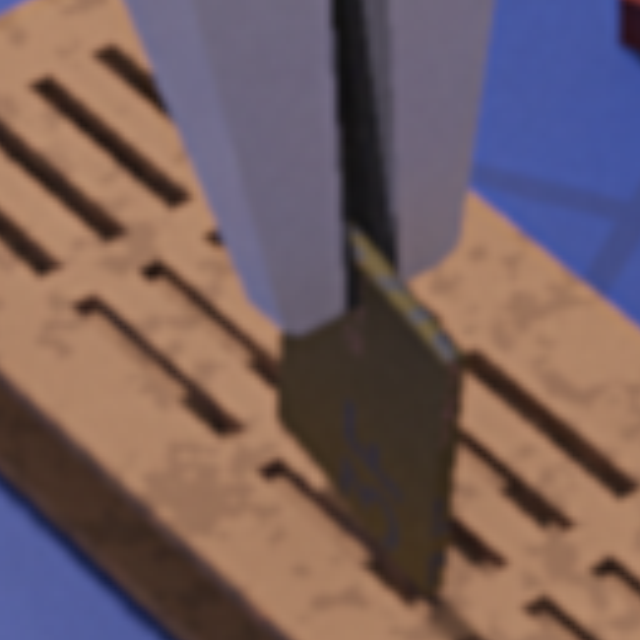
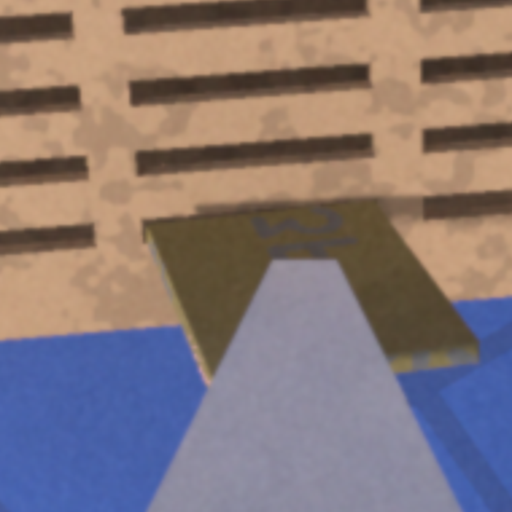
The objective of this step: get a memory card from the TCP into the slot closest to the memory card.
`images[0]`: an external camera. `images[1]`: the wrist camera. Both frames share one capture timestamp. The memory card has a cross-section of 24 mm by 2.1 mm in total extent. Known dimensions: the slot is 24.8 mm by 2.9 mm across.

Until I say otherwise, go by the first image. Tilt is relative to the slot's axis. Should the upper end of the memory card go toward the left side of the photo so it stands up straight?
Yes

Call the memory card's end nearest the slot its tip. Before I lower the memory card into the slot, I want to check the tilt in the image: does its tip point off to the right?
No

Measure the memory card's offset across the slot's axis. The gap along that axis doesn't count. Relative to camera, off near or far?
Far

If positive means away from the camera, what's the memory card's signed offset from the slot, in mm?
+1 mm

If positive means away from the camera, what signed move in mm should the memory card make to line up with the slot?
-1 mm

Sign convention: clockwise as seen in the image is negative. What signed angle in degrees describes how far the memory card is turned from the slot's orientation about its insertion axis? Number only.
-3

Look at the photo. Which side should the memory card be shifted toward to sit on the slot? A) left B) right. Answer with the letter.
A

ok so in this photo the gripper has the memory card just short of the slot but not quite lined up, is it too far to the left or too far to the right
too far to the right

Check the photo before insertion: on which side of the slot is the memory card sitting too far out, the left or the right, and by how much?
The right, 1 mm

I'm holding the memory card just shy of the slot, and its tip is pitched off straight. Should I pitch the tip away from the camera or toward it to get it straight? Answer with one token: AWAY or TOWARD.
TOWARD
